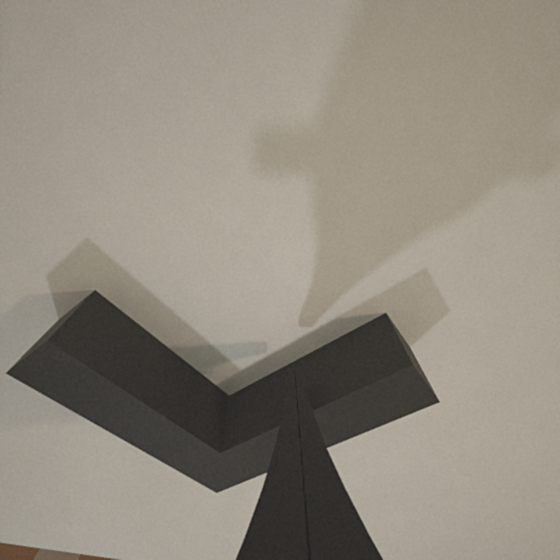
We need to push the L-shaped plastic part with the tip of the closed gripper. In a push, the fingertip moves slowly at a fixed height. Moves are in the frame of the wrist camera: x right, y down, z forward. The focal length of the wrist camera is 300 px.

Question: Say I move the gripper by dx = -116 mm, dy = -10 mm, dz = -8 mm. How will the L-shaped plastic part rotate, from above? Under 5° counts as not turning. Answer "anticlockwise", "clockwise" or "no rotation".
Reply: anticlockwise

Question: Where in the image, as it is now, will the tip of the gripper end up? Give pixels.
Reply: [23, 354]

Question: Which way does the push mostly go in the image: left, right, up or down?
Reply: left

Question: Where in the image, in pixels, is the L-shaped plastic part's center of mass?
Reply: [233, 400]

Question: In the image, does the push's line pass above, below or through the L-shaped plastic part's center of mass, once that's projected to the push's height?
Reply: Above it
